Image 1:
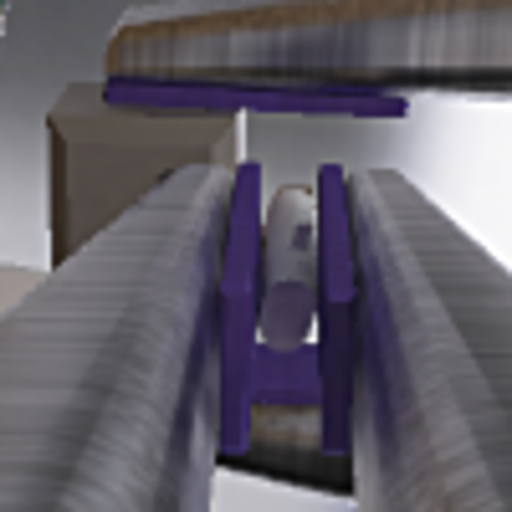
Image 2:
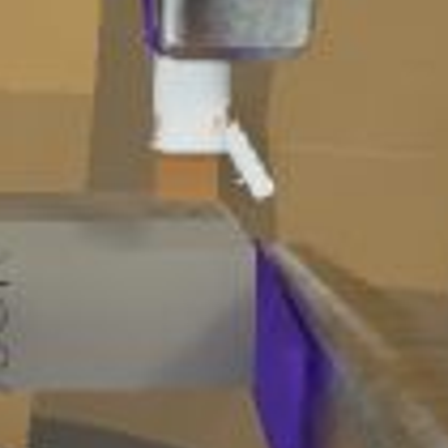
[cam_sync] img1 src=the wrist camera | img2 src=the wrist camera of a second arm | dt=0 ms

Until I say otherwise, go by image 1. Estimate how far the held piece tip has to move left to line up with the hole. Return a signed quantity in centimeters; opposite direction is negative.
1.1
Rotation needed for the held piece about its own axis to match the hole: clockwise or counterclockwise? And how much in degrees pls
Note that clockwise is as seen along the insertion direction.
15 degrees counterclockwise
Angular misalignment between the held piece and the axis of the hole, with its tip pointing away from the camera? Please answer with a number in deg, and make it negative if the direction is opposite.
1
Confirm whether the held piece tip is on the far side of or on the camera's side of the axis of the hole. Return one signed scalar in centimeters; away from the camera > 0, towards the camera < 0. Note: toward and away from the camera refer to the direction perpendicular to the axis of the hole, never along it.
-0.2
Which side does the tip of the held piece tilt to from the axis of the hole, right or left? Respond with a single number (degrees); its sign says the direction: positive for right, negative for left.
-1
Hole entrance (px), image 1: (176, 194)
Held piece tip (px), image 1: (289, 206)
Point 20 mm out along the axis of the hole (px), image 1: (152, 265)
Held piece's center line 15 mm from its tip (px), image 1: (288, 259)
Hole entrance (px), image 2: (171, 212)
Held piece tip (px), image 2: (188, 197)
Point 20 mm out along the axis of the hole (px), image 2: (172, 9)
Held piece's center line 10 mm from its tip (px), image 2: (190, 87)
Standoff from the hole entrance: 0.4 cm
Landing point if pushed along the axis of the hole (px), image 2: (188, 239)
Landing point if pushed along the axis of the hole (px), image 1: (290, 194)
